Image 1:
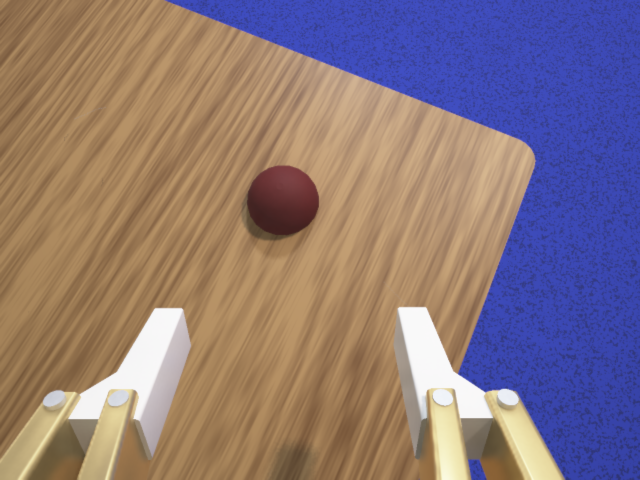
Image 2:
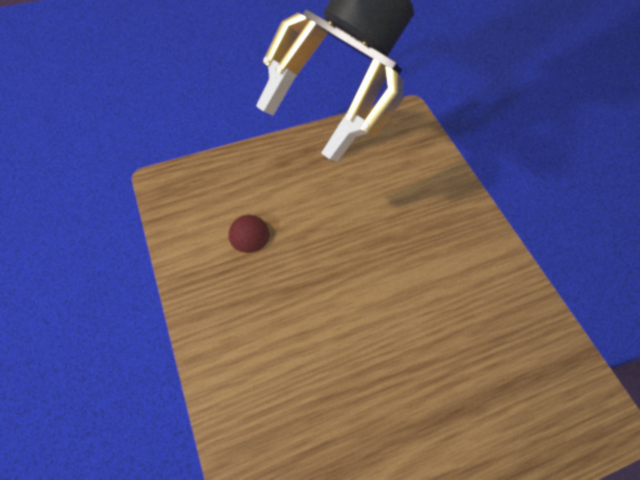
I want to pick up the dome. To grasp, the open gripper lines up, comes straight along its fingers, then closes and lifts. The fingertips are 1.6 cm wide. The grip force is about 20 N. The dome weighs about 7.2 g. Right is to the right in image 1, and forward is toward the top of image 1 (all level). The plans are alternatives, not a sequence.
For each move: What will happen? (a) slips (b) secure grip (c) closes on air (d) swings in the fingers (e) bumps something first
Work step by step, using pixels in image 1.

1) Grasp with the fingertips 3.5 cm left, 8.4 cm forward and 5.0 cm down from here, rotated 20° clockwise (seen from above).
Open fingertips: (166, 142) and (291, 183)
Their height above the table: 1.5 cm
Way in: a finger hits the dome at (282, 206).
Answer: e

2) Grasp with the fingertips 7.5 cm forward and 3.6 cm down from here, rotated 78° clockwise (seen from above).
Open fingertips: (286, 103) and (317, 233)
Their height above the table: 3.0 cm
Way in: clear.
Between the pads: nothing. They close 0.7 cm to the side of it.
Answer: c
